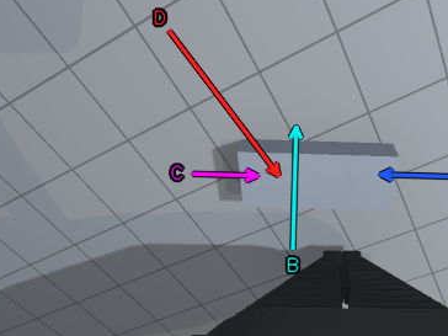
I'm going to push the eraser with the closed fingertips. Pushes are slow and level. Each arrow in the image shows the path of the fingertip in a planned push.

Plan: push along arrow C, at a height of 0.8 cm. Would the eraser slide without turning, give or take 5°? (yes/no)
yes
